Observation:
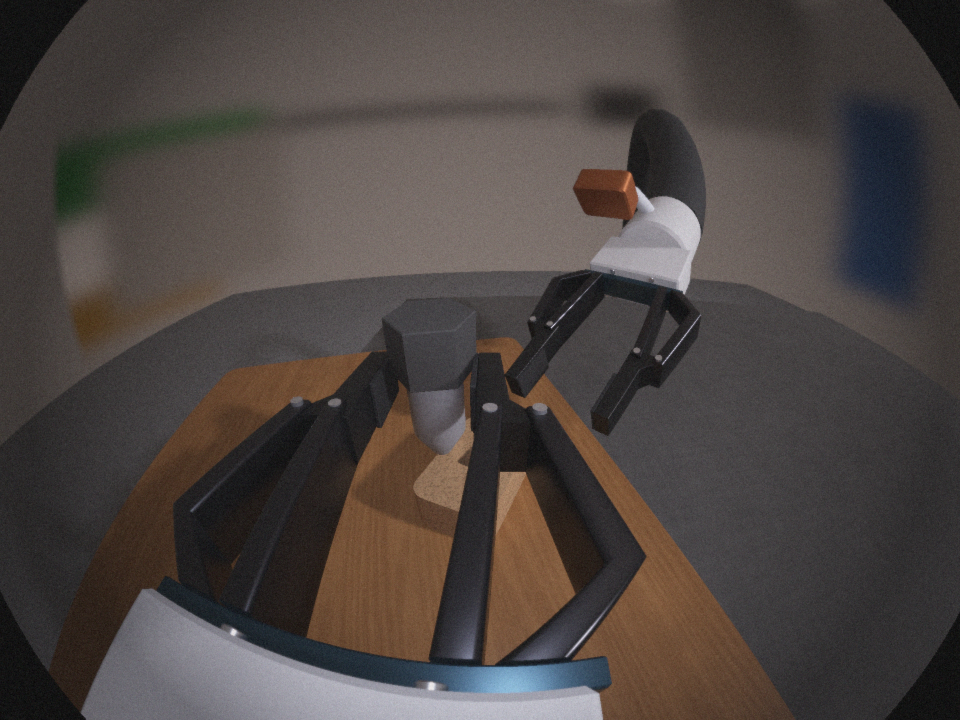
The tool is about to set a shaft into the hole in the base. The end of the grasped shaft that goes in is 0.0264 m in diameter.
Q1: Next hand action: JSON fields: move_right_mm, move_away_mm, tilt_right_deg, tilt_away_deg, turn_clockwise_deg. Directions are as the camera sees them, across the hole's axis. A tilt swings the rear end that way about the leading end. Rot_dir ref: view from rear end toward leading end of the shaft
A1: {"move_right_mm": 19.2, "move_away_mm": 10.7, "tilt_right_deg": -1, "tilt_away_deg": 7, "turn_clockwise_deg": 0}
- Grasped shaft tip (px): (442, 447)
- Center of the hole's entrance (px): (476, 450)
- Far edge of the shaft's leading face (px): (441, 440)
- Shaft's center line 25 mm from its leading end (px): (437, 412)
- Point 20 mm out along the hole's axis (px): (475, 422)
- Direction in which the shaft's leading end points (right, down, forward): [0.00, 0.85, 0.53]

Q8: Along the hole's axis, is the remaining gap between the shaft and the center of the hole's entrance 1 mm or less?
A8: No
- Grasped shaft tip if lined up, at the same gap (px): (476, 432)
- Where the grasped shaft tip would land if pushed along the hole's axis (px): (444, 465)
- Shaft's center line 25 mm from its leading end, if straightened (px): (437, 408)
